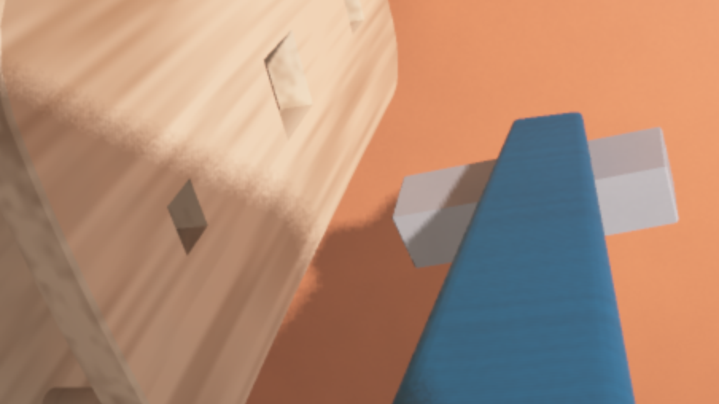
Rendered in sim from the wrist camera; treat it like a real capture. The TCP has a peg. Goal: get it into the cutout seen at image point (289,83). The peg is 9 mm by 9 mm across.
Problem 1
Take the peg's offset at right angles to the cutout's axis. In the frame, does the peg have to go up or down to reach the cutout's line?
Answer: It has to go up in the frame.
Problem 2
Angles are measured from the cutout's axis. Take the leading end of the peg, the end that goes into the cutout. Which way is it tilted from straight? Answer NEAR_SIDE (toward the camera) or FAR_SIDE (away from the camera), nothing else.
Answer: FAR_SIDE
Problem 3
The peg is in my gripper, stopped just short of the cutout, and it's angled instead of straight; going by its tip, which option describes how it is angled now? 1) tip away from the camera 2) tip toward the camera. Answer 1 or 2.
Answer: 1
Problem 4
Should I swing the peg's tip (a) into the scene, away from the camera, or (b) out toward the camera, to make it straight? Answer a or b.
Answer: b
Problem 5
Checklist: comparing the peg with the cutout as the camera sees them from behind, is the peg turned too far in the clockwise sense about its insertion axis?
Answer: No
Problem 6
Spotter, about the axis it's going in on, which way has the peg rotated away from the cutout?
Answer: Counterclockwise
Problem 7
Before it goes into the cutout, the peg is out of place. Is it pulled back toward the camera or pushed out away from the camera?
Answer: Pushed out
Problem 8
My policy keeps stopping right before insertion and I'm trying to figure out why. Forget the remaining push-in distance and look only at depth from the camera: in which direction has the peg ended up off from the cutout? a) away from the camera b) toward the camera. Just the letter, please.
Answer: a
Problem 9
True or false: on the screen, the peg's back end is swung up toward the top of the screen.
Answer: True
